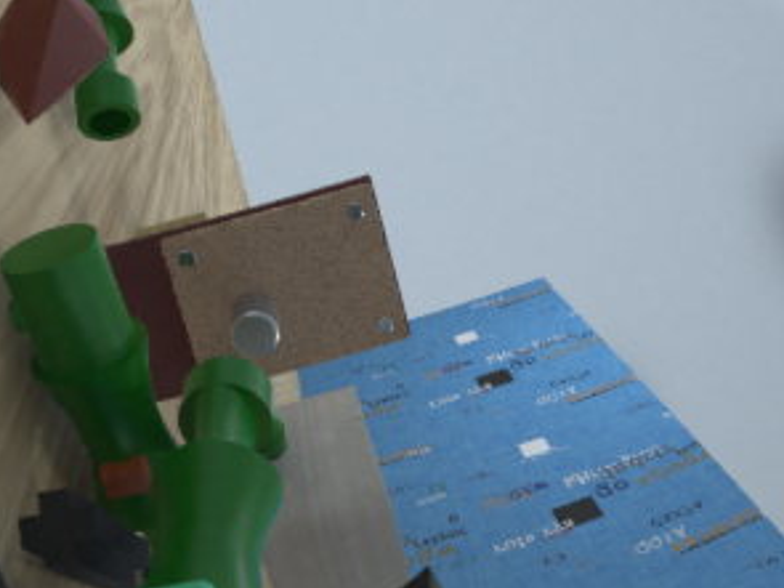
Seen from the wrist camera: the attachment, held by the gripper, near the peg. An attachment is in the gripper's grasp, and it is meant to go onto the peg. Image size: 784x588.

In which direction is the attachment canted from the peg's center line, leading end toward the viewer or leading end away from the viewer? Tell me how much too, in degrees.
11° toward
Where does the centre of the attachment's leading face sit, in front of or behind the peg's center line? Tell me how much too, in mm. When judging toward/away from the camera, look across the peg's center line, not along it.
2 mm behind
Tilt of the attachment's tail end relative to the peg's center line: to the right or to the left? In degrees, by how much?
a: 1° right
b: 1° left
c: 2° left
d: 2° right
c
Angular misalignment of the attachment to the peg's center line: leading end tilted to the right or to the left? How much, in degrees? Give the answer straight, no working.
2° right
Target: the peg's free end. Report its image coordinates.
[254, 335]
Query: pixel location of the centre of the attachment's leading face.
[228, 393]
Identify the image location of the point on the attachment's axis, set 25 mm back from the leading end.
[218, 470]
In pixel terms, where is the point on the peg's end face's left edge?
[233, 335]
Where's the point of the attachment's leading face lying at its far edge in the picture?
[227, 429]
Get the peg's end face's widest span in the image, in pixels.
43
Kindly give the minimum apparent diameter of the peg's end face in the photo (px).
40
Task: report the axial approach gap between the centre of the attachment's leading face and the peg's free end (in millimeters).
33
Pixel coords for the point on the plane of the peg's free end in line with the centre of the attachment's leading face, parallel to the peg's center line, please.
[232, 341]
